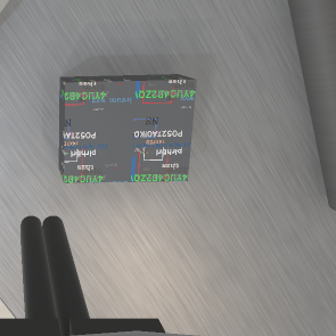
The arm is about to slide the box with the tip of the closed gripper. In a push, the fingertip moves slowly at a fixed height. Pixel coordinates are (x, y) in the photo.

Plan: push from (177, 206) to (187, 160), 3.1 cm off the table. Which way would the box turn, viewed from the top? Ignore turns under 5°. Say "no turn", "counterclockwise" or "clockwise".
counterclockwise
